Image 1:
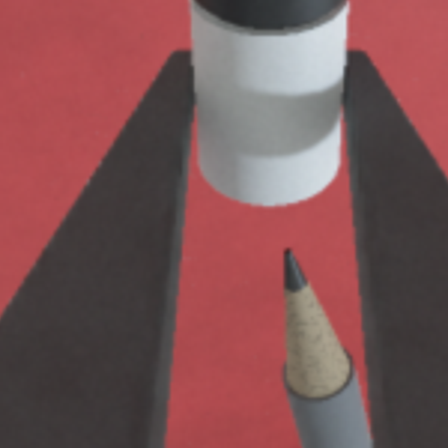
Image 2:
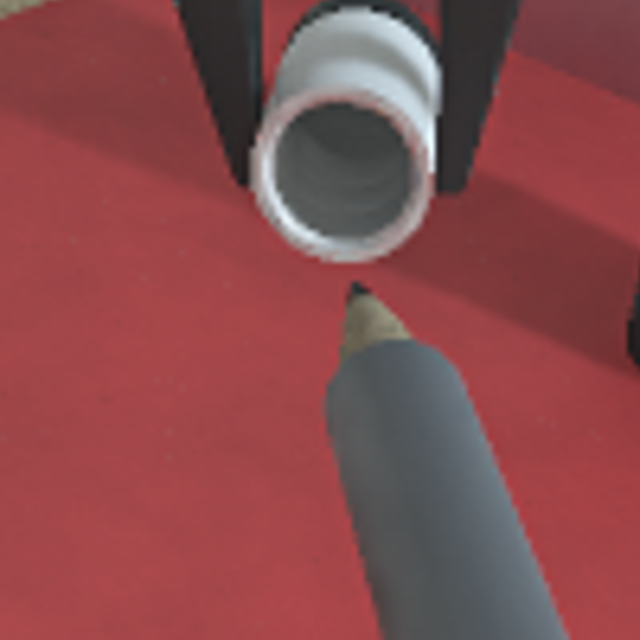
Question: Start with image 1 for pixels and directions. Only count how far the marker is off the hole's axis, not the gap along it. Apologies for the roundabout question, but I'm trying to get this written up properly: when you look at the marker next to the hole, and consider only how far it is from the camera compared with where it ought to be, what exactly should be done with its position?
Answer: Move it closer to the camera

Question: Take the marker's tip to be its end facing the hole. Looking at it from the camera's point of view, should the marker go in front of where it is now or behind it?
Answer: front

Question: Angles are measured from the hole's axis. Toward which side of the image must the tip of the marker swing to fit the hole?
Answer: Right

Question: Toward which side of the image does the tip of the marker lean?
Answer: Left

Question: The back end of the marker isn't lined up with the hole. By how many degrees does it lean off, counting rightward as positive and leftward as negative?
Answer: +11°

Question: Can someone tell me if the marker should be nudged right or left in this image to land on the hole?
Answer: It should be nudged left.

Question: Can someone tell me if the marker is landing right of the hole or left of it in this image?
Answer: It's landing right of it.

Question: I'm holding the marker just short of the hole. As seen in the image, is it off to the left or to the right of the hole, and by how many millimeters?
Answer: To the right, 3.1 mm

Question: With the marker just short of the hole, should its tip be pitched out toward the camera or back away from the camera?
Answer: Out toward the camera
